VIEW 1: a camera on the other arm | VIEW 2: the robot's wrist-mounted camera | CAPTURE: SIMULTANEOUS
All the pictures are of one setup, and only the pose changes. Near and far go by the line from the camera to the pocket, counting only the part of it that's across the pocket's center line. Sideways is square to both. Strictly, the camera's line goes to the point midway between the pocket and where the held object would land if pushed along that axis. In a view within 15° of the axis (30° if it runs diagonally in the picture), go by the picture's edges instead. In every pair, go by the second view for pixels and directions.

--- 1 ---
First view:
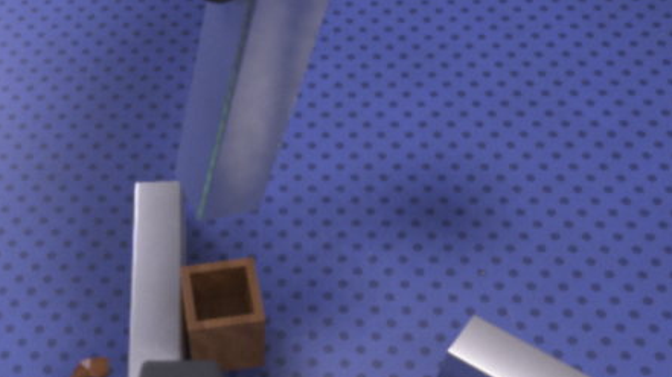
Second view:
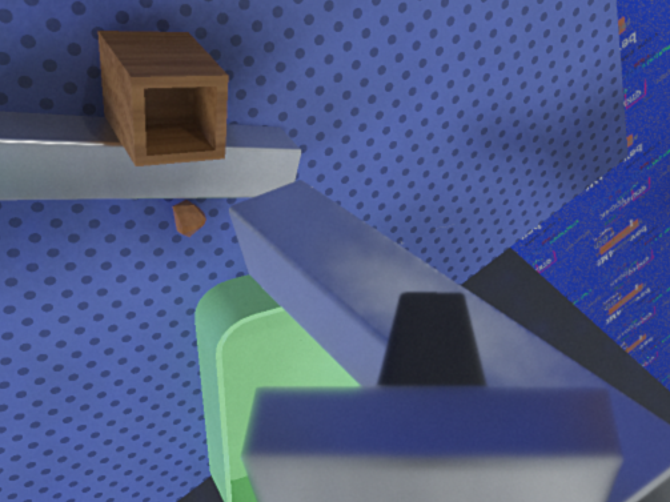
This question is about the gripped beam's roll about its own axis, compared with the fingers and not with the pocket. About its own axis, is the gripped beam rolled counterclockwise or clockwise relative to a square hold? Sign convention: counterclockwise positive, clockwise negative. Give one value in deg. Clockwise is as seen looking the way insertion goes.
-0.3

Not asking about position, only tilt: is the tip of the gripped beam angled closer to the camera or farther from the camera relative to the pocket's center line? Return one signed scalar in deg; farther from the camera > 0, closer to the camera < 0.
10.5

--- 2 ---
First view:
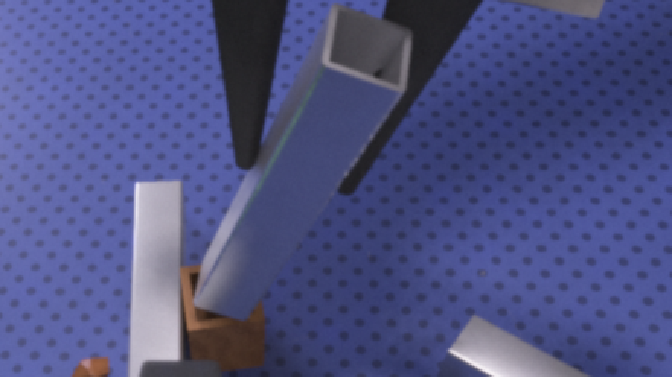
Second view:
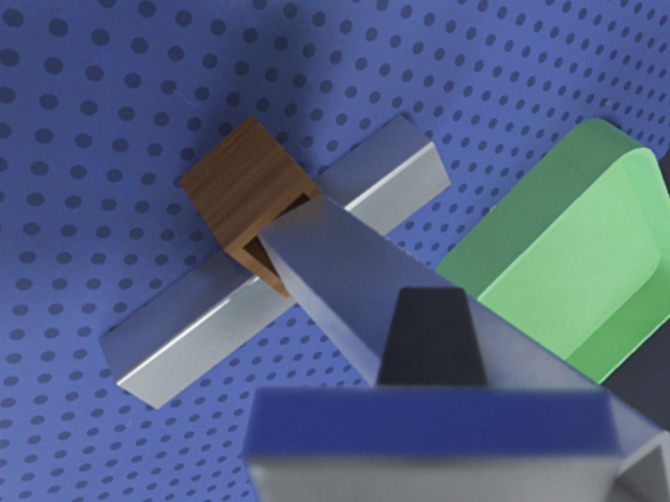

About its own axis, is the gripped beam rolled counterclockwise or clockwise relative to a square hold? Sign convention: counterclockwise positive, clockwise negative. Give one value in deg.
10.6

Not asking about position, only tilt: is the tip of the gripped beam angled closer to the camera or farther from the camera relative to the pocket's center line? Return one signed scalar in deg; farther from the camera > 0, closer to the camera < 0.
17.7

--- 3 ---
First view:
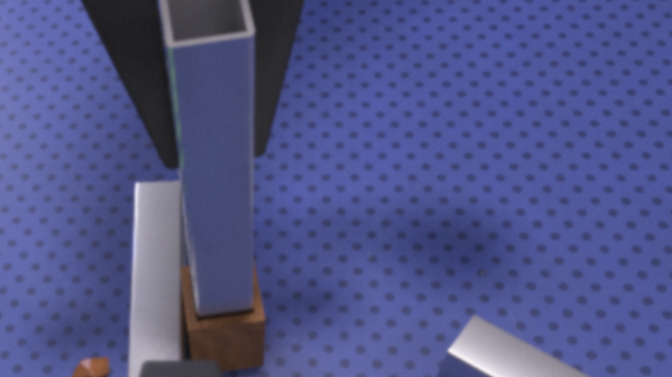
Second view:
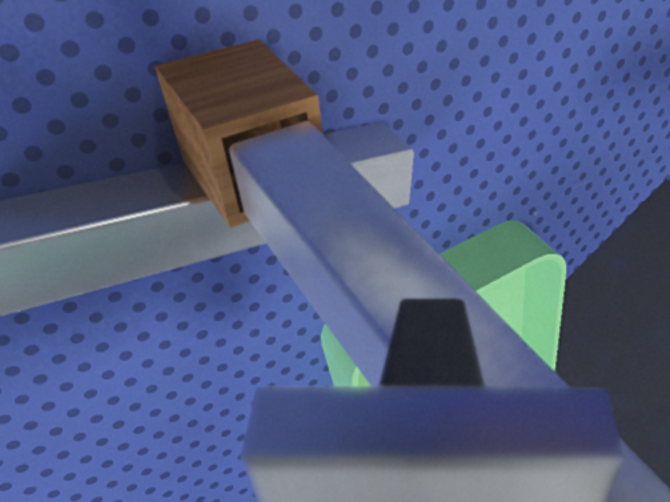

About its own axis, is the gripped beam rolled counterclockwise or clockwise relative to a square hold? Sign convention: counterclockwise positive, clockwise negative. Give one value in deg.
0.0

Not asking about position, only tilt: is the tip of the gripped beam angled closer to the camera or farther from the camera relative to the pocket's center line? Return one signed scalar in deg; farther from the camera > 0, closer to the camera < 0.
0.0

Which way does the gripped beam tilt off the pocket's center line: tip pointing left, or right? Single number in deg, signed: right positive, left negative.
0.0

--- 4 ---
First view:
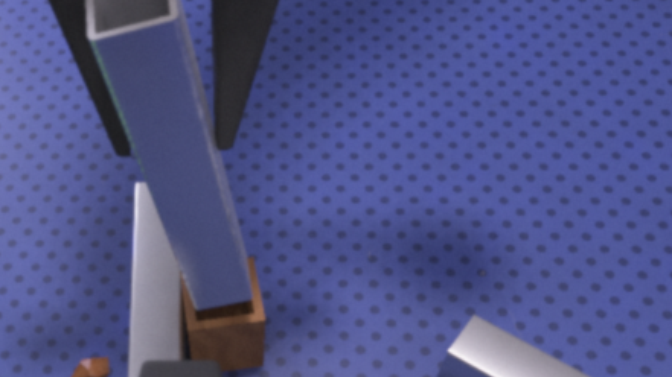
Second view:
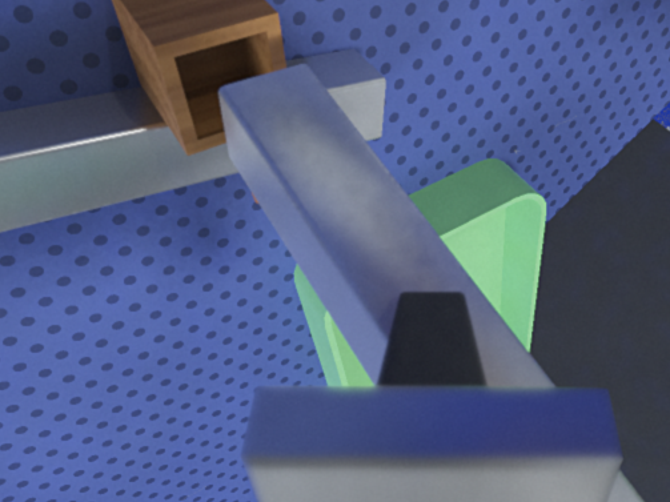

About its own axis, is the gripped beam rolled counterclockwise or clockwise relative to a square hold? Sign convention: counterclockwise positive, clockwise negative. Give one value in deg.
0.0

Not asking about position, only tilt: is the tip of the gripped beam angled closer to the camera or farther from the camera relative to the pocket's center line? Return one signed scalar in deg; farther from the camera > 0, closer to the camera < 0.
-7.5

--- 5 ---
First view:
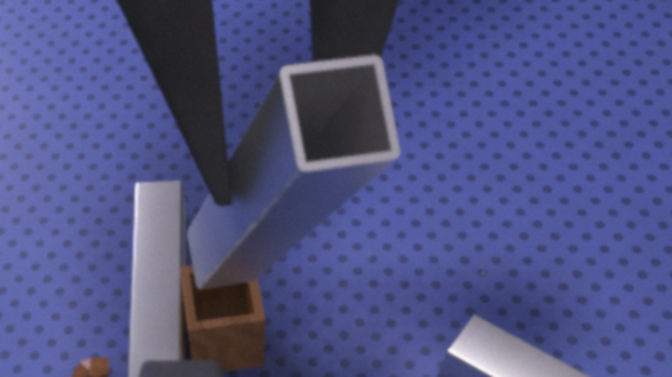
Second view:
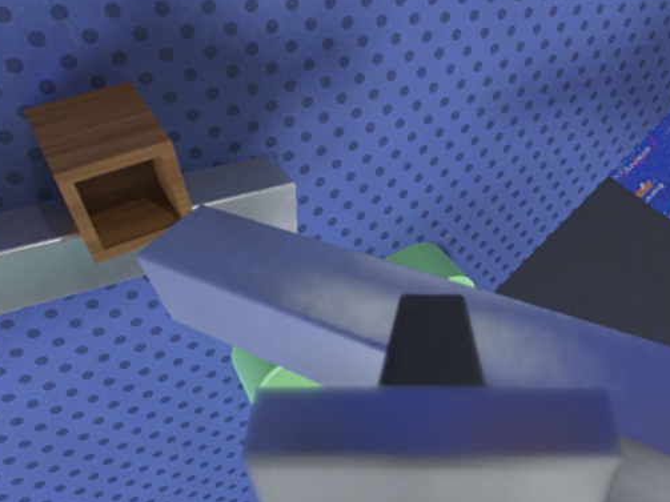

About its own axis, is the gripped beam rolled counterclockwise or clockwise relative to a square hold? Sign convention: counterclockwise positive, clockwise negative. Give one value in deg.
2.6

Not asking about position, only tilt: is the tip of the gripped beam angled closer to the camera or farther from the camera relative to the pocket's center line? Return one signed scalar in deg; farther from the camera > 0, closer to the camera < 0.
6.8

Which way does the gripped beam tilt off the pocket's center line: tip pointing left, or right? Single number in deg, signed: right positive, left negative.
-24.8

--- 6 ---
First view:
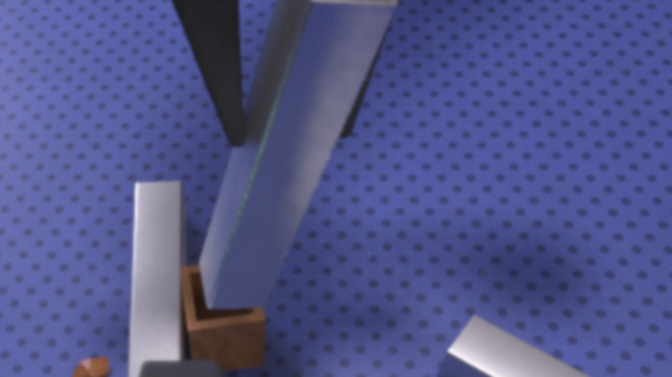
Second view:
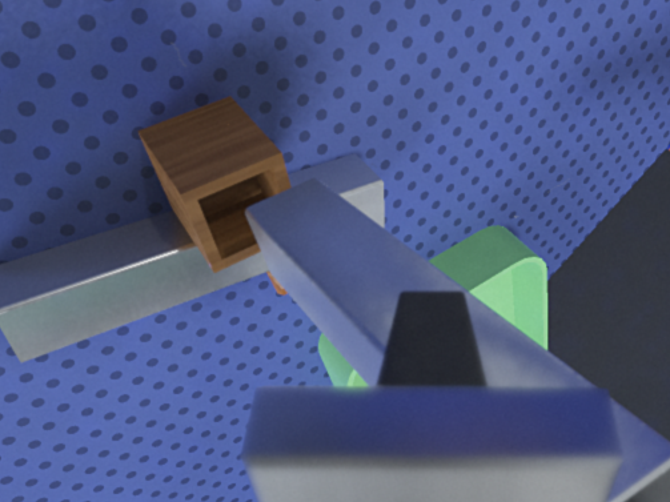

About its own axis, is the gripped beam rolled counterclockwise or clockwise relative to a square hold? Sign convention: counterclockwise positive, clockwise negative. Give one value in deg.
5.7

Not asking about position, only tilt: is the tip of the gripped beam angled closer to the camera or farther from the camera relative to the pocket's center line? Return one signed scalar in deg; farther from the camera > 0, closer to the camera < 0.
13.0
